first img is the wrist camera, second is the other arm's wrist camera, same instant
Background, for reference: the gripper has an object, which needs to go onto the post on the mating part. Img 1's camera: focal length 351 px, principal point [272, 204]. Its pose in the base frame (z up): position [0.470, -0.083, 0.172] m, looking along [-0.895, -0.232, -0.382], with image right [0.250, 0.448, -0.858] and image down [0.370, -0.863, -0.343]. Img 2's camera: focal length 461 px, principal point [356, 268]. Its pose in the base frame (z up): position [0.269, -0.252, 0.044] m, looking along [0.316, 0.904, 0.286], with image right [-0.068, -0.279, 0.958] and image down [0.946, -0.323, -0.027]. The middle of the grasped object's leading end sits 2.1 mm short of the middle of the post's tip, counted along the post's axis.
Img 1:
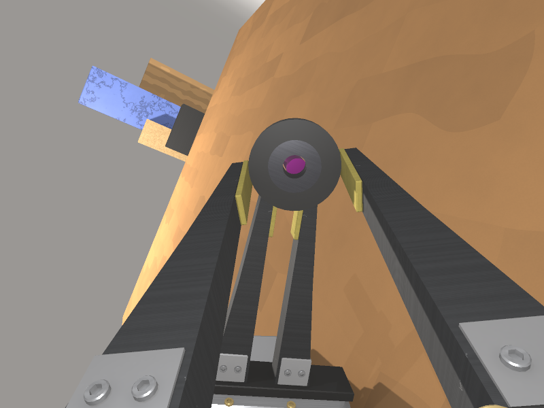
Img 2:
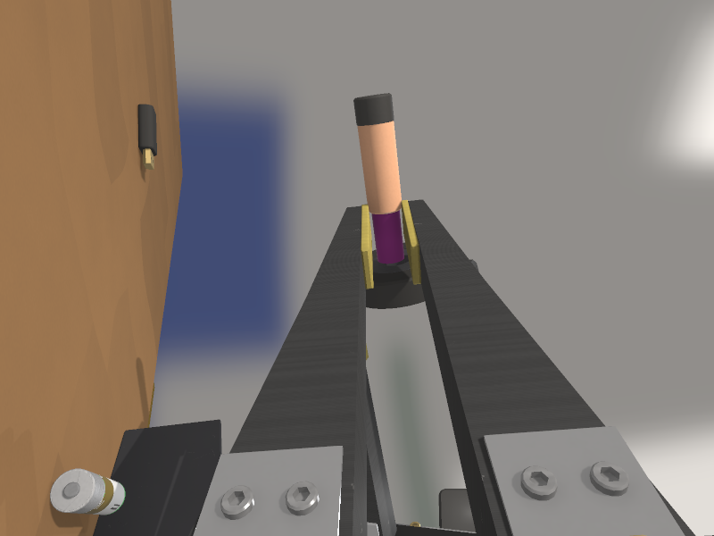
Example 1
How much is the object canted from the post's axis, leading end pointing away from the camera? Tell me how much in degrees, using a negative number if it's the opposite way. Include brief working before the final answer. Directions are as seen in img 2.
Leading end at [397, 260]
10 mm back along its center line: [402, 284]
If it were straight, that would be at [400, 284]
The difference has a component of 0.3 px toward the camera
At about 1.09 px/mm, that's 0.3 / 1.09 = 0.3 mm
Its tail end leans asin(0.3 / 10) = 2° that way, so its leading end points away from the camera
=> 2
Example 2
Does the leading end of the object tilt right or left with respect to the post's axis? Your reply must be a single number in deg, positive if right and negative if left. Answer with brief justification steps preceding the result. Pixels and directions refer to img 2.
Leading end at [397, 260]
10 mm back along its center line: [402, 284]
If it were straight, that would be at [400, 284]
The difference has a component of 2.5 px right
At about 2.65 px/mm, that's 2.5 / 2.65 = 0.9 mm
Its tail end leans asin(0.9 / 10) = 5° that way, so its leading end points left
=> -5
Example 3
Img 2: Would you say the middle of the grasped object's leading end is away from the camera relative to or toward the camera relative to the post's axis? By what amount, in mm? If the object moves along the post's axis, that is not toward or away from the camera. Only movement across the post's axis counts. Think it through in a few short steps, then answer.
Img 2: leading end at [397, 260], post at [390, 258]
Img 1: leading end at [294, 162], post at [297, 168]
Let g be the gap along the axis, d the offset away from img 2's camera, and s the offset to the right in img 2
s ≈ 2.3 mm
In img 2 it looks 0.9 mm out along the axis: 0.93 g - 0.36 d = 0.9
In img 1 it looks 0.3 mm across the axis (right is positive): 0.69 d - 0.73 s = 0.3
Solving: g = 2.1 mm, d = 2.9 mm
=> Away, 2.9 mm
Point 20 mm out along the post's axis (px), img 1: [303, 177]
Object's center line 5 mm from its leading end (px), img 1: [294, 165]
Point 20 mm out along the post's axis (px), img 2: [396, 307]
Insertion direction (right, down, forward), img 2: [-0.13, -0.92, -0.37]
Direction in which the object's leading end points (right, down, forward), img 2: [-0.22, -0.91, -0.34]
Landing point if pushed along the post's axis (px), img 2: [396, 255]
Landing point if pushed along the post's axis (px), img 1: [293, 162]
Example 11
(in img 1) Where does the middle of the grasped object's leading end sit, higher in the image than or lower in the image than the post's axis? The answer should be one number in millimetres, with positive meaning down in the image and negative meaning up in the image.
-3.2
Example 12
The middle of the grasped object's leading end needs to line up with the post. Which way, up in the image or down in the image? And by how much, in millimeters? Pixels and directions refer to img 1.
Down, 3.2 mm
